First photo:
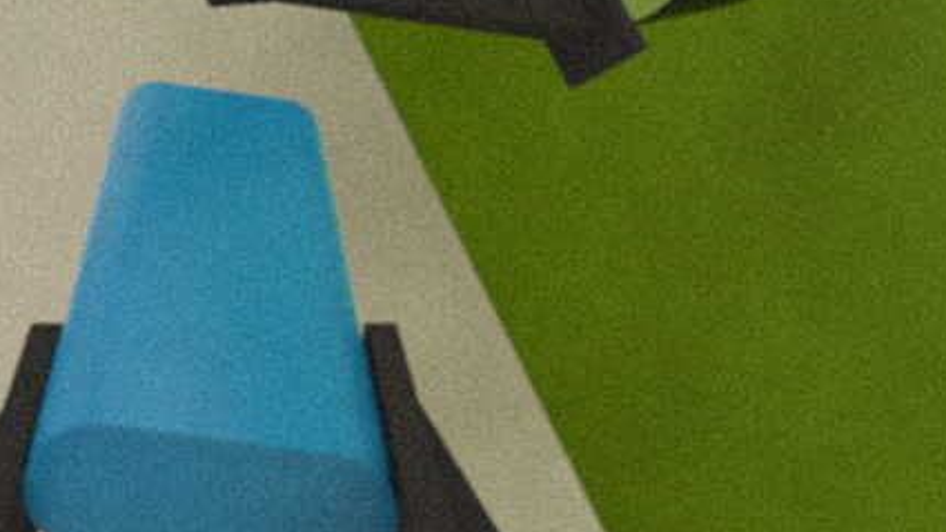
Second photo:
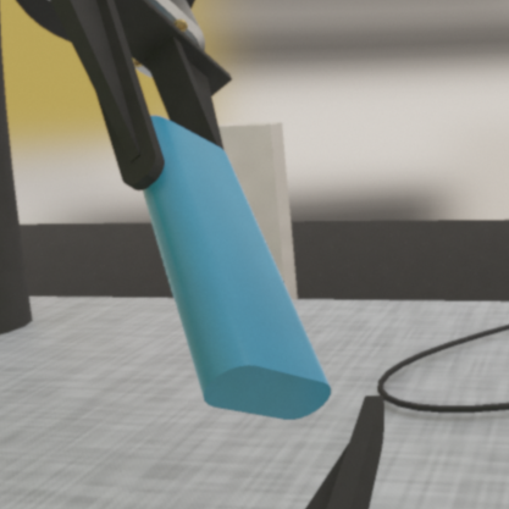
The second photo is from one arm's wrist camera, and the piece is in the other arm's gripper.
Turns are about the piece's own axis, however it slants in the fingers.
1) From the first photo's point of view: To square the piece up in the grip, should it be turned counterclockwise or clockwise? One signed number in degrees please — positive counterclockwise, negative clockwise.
8.5
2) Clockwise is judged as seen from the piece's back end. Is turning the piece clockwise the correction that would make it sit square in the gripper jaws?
No
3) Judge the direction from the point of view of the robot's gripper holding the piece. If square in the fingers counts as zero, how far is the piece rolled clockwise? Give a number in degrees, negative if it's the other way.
8.5
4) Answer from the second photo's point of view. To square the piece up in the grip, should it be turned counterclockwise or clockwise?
Clockwise
